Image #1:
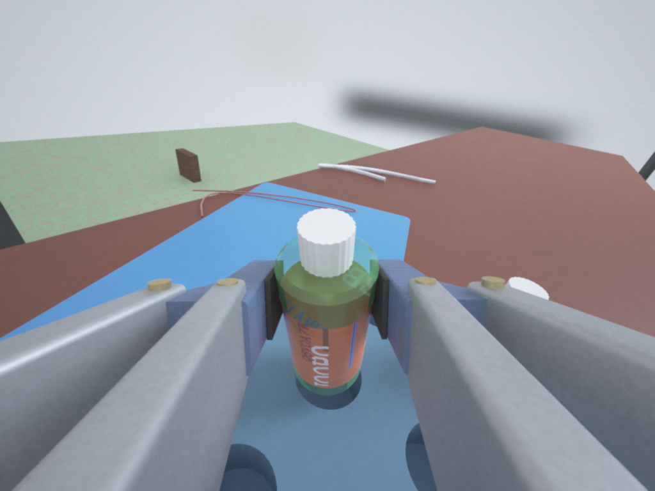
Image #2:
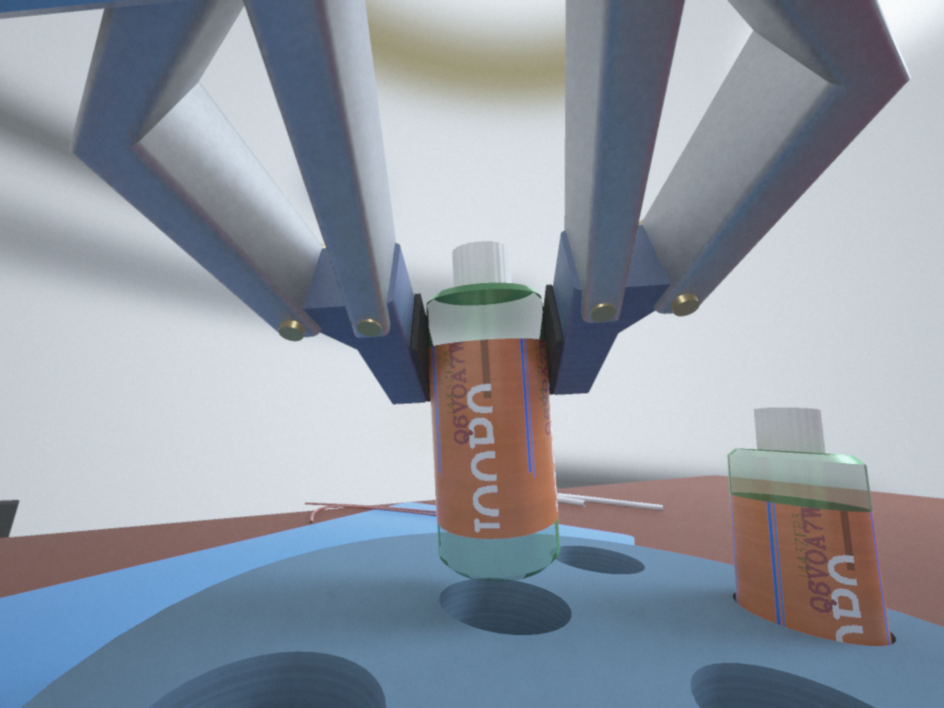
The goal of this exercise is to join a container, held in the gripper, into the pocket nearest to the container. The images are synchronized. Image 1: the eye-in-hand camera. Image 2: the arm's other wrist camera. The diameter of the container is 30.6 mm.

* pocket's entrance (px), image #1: (328, 374)
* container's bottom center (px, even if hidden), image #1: (327, 360)
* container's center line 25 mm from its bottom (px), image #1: (327, 332)
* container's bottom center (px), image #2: (499, 554)
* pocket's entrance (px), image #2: (504, 602)
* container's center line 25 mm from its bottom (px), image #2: (493, 454)
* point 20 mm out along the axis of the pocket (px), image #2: (508, 516)
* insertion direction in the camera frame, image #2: [-0.07, 0.98, -0.21]
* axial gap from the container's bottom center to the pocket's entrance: 10.7 mm
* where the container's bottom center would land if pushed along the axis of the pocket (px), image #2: (496, 601)
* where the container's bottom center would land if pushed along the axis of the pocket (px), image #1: (324, 374)
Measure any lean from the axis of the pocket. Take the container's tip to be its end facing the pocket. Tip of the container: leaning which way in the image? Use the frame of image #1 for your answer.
Right
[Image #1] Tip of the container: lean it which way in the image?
Left
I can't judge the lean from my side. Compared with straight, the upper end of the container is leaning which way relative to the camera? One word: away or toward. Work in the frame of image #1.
toward
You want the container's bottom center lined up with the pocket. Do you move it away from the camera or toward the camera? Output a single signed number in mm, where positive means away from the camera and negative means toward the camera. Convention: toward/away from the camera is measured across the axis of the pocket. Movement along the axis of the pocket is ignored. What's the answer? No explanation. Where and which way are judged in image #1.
0.5
